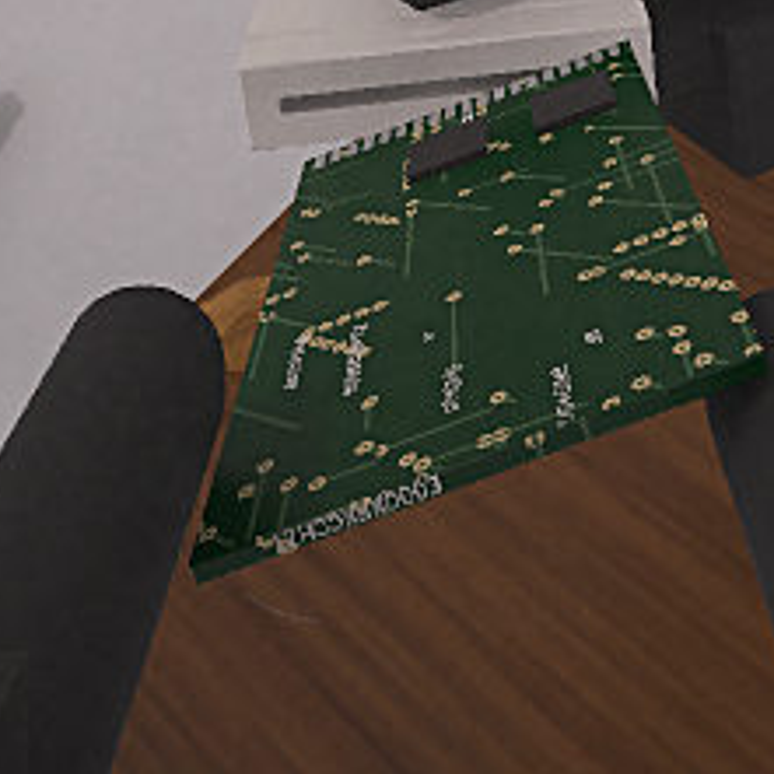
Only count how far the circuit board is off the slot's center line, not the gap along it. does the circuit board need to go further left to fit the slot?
yes
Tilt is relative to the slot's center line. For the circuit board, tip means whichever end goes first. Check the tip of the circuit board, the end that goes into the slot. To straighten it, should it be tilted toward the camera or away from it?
Toward the camera
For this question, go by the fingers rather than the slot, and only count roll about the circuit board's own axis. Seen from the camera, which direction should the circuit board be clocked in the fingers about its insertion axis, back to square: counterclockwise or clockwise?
clockwise
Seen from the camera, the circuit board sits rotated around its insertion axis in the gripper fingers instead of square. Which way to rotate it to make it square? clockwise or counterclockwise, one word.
clockwise
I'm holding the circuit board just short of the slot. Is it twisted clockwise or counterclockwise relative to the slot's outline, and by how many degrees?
Counterclockwise, 14 degrees.
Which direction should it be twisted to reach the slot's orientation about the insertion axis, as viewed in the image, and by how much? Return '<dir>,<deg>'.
clockwise,14
